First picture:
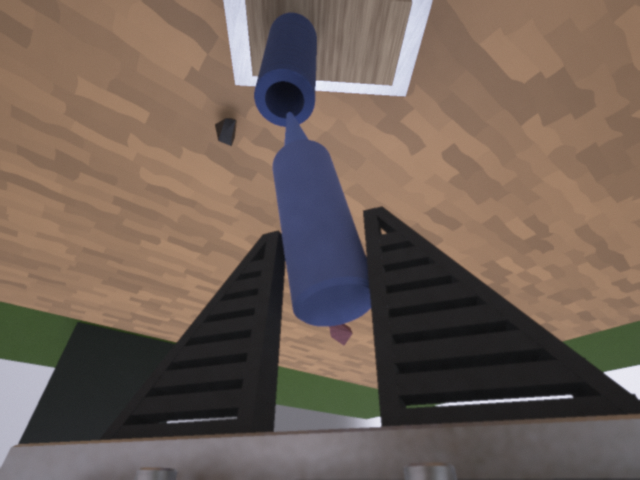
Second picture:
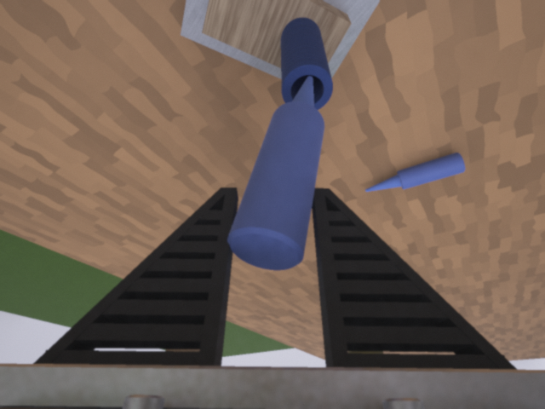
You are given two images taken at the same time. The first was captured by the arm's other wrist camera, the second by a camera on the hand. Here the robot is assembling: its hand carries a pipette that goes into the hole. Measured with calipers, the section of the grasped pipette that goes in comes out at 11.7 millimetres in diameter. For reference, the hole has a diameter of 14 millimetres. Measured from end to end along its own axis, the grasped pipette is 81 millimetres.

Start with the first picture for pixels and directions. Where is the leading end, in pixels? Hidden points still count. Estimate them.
[289, 115]
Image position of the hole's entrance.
[284, 100]
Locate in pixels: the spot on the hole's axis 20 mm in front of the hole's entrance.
[280, 134]
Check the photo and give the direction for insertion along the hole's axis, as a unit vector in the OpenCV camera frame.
[0.01, -0.79, 0.61]
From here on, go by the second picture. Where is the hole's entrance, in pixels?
[307, 91]
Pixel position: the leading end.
[309, 78]
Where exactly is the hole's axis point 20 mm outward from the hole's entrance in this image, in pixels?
[310, 119]
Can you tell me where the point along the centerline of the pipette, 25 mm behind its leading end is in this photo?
[300, 113]
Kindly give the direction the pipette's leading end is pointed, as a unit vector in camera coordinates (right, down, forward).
[0.21, -0.77, 0.61]
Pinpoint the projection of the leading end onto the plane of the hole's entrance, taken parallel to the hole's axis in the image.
[309, 78]
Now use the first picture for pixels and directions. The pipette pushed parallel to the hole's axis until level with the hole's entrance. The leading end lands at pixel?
[289, 114]
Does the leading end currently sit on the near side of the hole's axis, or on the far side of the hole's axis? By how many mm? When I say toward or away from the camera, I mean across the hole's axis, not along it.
5 mm to the far side
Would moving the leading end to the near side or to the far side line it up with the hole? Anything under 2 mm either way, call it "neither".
near side
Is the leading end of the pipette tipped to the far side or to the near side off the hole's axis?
far side
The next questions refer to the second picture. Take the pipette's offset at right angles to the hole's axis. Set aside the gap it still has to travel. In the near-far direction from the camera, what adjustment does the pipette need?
Move it farther from the camera.
